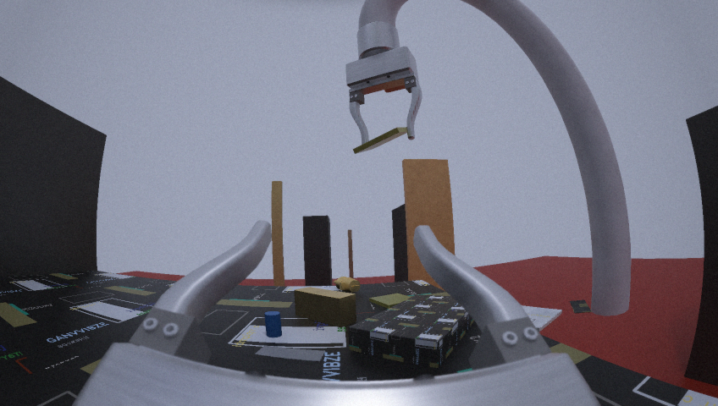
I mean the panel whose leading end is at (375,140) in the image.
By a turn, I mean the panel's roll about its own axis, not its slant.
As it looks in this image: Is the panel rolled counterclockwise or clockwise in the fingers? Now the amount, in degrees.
15.0° counterclockwise
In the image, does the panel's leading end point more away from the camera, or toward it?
toward
